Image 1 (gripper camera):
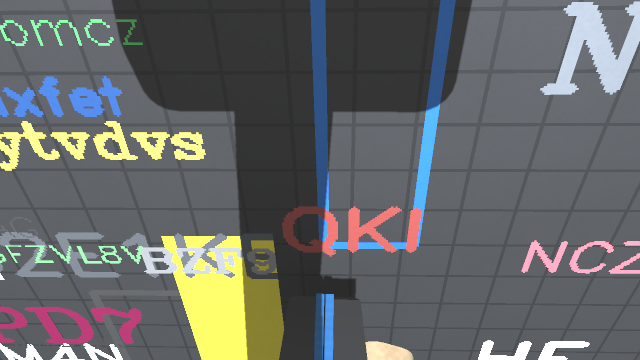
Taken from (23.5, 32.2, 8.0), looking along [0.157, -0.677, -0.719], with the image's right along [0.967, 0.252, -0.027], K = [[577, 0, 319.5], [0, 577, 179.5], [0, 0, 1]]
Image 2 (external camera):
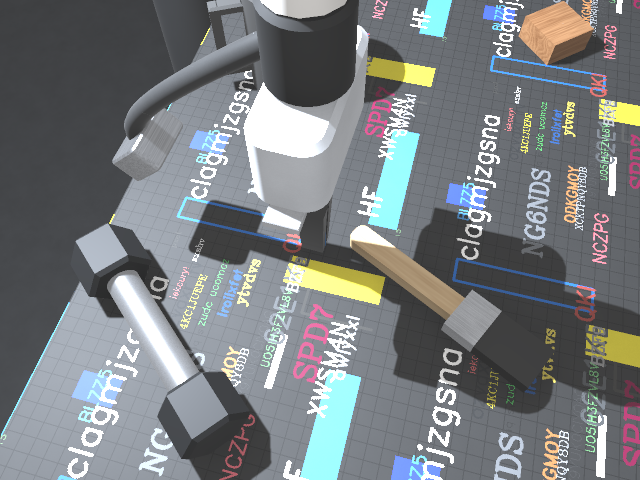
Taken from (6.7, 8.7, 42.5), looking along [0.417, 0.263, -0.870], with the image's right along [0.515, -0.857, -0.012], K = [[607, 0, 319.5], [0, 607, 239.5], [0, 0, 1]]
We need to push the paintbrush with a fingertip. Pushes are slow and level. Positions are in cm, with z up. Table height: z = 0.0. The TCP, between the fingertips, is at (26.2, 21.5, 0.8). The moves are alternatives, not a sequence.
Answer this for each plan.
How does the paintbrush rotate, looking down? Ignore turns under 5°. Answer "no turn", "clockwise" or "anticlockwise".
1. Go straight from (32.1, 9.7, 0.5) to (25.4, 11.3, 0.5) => anticlockwise
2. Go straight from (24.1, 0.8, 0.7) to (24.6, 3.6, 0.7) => no turn
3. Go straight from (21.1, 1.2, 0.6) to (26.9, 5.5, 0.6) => anticlockwise
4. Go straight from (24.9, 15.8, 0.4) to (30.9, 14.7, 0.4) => clockwise
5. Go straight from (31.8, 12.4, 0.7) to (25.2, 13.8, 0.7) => anticlockwise
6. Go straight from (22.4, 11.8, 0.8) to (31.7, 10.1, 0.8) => clockwise
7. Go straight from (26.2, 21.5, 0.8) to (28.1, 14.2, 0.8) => clockwise
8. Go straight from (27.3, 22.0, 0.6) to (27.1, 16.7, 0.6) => no turn
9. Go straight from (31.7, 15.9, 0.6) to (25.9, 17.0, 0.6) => anticlockwise
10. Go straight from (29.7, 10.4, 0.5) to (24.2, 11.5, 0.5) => anticlockwise
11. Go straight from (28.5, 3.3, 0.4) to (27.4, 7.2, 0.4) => clockwise
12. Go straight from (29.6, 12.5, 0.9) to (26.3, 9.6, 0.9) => anticlockwise
